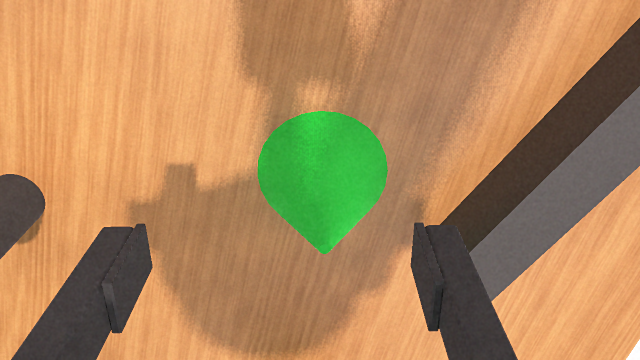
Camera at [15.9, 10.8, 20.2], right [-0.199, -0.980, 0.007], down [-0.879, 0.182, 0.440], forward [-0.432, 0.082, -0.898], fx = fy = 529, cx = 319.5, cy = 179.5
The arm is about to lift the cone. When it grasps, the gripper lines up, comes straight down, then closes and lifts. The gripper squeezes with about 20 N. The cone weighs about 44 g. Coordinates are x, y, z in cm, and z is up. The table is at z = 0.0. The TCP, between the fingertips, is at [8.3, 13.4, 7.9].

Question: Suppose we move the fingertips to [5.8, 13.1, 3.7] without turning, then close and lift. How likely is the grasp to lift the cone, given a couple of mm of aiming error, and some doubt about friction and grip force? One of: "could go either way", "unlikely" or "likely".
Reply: could go either way

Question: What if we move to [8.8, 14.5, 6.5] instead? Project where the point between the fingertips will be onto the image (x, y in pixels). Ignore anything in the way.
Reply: [243, 210]

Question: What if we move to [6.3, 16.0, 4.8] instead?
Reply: [226, 256]
